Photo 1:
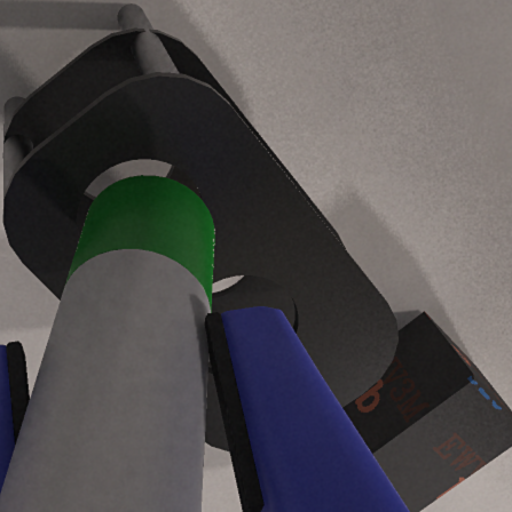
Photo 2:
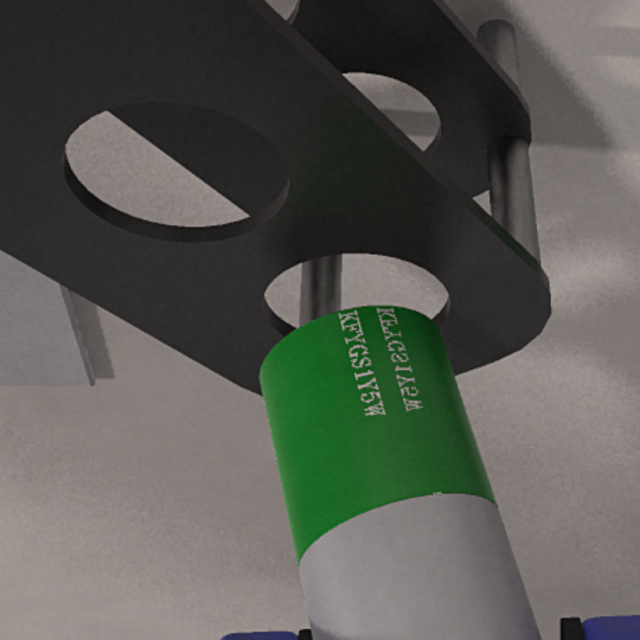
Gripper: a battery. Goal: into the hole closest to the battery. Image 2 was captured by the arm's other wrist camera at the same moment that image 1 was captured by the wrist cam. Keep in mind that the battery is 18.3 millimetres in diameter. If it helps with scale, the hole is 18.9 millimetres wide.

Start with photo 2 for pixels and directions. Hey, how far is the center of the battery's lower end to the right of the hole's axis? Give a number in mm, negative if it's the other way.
-0.5
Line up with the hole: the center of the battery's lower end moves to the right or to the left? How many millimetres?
Right, 0.5 mm
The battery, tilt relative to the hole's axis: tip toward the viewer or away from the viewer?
Away
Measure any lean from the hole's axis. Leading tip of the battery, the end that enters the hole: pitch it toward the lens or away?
Toward the lens
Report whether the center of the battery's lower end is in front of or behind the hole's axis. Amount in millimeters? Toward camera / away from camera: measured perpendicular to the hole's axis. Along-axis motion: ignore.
Behind, 0.6 mm
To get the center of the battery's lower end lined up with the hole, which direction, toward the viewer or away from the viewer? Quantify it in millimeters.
Toward, 0.6 mm
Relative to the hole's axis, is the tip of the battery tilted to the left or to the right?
Left
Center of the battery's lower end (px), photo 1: [149, 231]
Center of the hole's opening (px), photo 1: [140, 218]
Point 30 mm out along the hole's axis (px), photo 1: [175, 334]
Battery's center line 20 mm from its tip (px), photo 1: [134, 314]
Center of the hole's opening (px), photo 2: [356, 307]
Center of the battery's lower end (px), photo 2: [351, 357]
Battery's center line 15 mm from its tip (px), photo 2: [387, 495]
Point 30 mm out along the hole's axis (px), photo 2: [354, 605]
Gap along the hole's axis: 5.5 mm
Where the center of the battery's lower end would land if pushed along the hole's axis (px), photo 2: [351, 310]
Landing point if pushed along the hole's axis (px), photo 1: [144, 214]
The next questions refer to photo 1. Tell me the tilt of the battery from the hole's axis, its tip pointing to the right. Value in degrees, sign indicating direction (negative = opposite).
14
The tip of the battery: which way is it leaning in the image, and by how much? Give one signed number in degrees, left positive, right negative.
-14°
